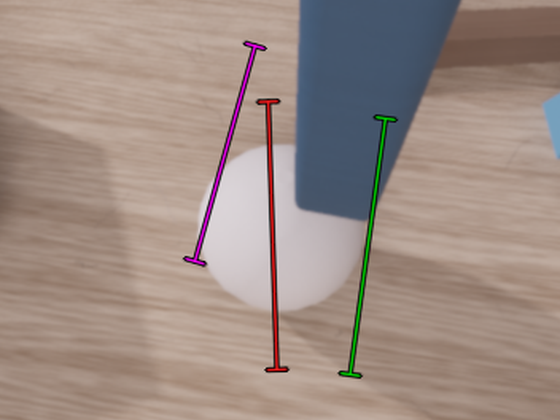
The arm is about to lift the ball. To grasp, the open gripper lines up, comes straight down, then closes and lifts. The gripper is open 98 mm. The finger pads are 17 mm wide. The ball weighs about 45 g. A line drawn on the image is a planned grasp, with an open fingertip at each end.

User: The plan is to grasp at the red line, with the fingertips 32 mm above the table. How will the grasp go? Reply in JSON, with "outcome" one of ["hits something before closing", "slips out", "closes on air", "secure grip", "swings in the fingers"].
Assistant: {"outcome": "secure grip"}
